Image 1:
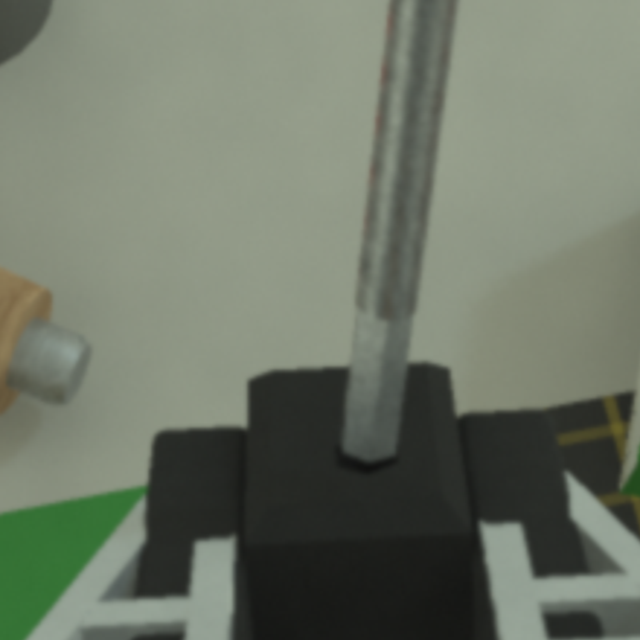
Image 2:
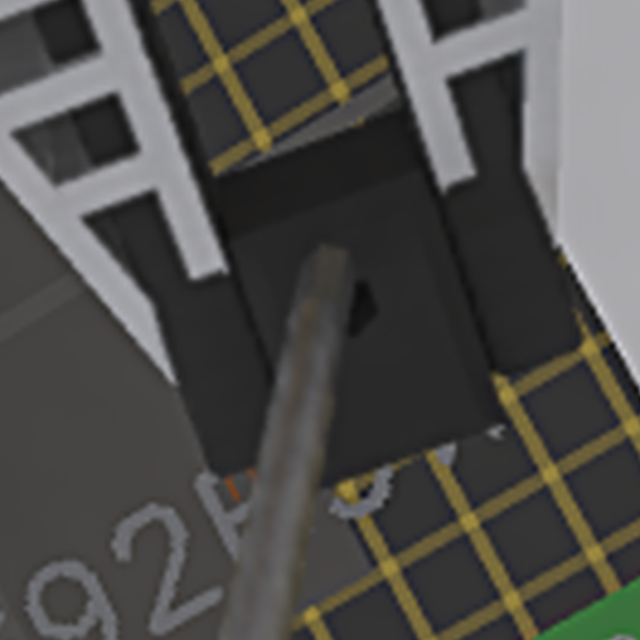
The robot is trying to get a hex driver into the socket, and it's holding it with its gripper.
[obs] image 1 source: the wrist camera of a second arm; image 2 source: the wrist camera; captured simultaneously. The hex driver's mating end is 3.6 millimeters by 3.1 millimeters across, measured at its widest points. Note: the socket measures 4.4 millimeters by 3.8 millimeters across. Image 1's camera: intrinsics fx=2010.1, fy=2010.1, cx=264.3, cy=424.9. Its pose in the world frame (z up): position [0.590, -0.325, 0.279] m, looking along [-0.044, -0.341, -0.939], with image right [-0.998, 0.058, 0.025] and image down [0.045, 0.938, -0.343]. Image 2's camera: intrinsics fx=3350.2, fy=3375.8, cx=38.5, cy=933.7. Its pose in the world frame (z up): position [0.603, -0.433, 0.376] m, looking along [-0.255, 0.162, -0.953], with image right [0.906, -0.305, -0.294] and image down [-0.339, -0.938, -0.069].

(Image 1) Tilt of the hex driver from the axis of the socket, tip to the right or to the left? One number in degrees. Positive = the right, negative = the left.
-8

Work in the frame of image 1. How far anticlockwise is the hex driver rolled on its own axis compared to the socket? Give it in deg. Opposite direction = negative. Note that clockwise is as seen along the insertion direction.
0

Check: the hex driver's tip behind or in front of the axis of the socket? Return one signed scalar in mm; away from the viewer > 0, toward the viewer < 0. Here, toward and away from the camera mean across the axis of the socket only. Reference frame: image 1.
-3.9

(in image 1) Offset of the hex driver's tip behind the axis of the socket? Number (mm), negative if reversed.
-3.9
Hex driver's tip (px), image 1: (367, 447)
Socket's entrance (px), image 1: (366, 454)
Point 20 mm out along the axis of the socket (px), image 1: (350, 162)
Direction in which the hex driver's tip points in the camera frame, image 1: [-0.07, 0.82, 0.57]
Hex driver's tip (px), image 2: (329, 268)
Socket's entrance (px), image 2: (346, 307)
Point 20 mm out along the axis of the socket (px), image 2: (372, 414)
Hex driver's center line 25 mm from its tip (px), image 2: (299, 416)
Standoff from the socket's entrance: 3.2 mm
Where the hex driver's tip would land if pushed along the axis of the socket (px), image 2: (325, 253)
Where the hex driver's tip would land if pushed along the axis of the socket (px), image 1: (370, 490)

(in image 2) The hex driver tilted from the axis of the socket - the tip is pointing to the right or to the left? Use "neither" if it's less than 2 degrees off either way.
Right

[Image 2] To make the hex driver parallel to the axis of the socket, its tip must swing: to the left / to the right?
Left
